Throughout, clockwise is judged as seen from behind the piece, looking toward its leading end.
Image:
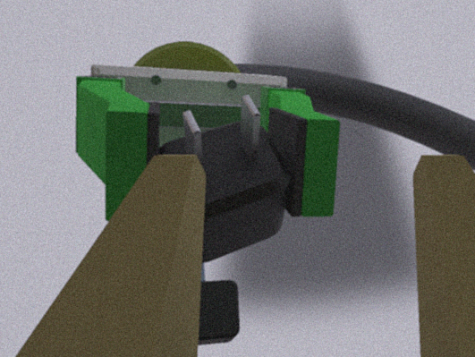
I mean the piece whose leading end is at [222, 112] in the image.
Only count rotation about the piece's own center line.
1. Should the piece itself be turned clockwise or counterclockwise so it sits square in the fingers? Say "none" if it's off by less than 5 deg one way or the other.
Counterclockwise
